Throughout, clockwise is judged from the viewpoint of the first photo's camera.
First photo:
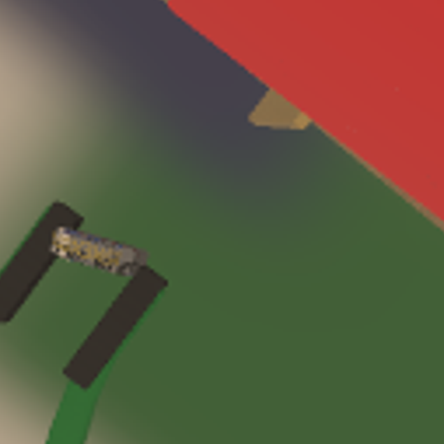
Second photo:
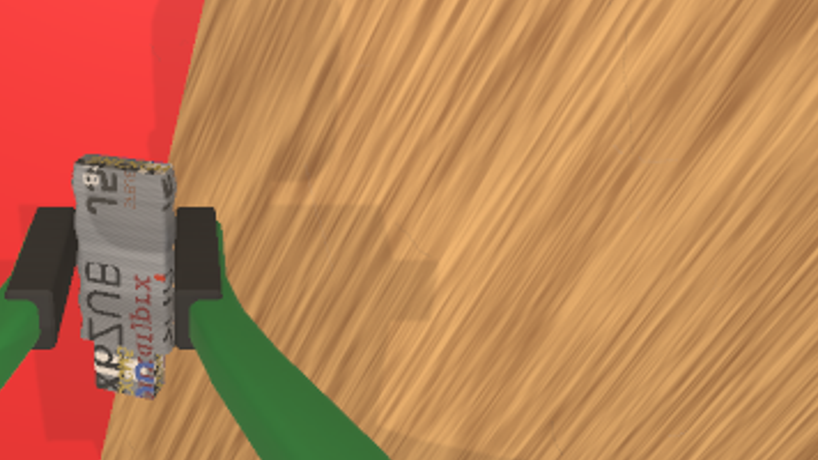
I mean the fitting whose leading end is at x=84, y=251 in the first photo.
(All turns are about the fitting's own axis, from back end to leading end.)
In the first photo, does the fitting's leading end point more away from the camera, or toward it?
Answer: Toward

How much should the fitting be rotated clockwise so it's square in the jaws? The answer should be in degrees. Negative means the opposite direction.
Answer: 20

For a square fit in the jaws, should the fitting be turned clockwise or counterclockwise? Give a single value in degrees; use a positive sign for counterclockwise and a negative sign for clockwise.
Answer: -20
